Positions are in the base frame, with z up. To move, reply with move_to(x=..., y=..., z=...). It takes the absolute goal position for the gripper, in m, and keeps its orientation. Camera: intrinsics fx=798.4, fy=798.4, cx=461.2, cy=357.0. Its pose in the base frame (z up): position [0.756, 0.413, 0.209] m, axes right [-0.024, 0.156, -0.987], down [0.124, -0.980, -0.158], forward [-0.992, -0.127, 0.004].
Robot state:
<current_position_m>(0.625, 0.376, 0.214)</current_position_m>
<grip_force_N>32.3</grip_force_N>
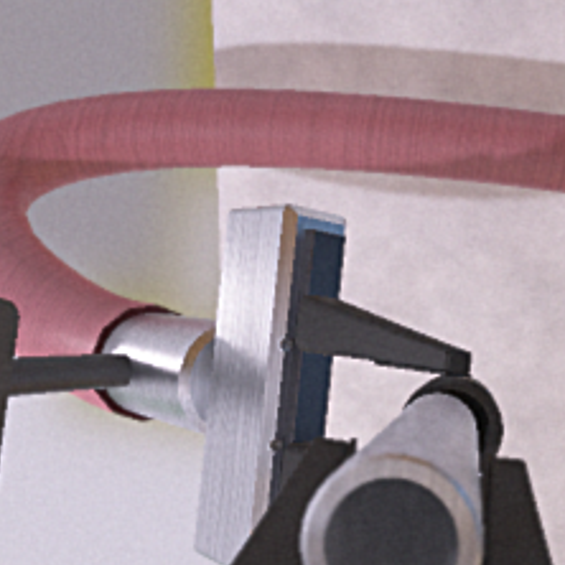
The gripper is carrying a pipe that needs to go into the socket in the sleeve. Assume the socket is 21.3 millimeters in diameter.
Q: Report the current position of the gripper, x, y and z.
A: (0.625, 0.376, 0.214)

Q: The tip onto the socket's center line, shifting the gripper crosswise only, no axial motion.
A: move_to(x=0.625, y=0.377, z=0.211)

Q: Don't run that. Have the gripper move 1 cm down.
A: move_to(x=0.625, y=0.376, z=0.204)
